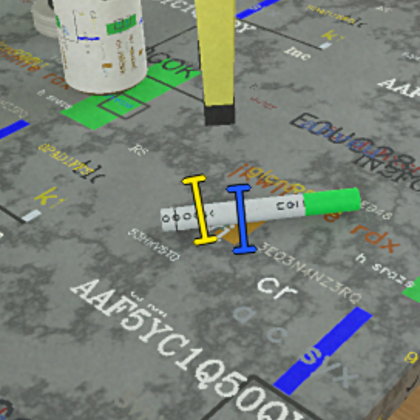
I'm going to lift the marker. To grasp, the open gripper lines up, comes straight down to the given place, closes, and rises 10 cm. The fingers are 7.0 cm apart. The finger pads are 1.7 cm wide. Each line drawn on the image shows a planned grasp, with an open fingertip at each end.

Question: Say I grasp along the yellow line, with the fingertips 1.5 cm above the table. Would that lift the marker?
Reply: No
